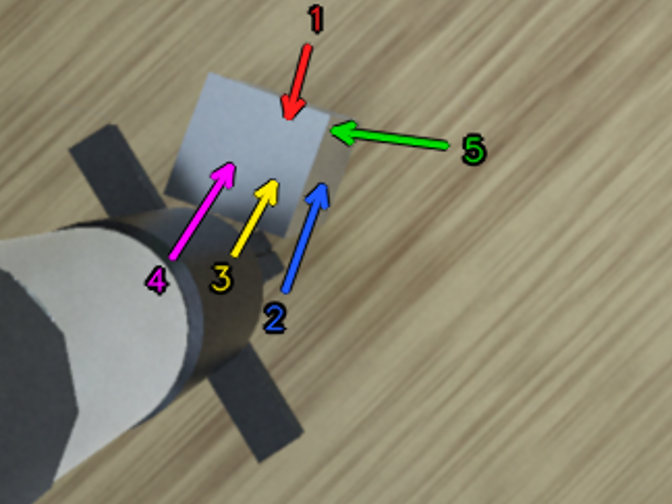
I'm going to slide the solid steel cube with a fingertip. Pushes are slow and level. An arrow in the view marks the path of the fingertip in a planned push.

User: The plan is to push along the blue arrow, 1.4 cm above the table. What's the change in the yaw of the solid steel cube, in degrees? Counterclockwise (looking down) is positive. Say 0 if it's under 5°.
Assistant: 40

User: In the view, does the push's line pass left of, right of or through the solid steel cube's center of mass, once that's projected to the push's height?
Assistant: Right of it

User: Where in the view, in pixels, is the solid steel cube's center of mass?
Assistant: [272, 154]

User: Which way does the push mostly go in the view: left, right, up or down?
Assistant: up

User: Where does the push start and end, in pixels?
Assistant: From [285, 290] to [322, 187]
